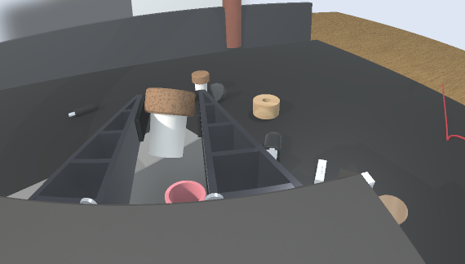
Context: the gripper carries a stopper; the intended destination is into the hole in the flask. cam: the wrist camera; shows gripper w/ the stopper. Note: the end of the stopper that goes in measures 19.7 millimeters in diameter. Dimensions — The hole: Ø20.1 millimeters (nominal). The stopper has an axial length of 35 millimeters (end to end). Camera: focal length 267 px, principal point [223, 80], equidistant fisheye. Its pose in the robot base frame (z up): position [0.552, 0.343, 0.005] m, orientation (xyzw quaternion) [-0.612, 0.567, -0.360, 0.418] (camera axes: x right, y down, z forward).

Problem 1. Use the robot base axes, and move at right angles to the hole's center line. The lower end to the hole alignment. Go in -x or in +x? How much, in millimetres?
1.2 mm -x

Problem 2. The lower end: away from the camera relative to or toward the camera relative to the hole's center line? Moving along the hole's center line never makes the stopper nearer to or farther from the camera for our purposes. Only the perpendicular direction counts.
away

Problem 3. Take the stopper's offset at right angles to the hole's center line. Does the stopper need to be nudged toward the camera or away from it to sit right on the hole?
Toward it

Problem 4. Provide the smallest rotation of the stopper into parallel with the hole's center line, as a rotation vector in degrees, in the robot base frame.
[-3, -32, 0]

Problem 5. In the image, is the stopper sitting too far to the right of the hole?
No

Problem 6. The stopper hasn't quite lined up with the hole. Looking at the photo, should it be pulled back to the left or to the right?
It should be pulled back to the right.

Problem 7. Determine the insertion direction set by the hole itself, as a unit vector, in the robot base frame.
[0.00, 0.00, -1.00]

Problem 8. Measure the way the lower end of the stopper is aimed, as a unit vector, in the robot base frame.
[-0.52, 0.06, -0.85]

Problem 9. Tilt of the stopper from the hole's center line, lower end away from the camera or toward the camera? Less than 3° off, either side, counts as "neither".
toward

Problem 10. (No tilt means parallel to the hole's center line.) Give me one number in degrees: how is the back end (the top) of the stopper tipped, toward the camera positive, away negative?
-28.8°

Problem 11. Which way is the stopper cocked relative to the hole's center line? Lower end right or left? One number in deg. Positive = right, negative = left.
-13.9
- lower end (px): [165, 154]
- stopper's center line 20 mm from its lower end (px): [168, 118]
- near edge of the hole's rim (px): [188, 206]
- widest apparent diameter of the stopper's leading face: 34 px
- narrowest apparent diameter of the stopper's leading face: 5 px
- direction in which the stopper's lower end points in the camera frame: [-0.08, 0.99, -0.14]
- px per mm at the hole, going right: 1.7
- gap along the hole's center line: 29.3 mm
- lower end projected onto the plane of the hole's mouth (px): [173, 191]
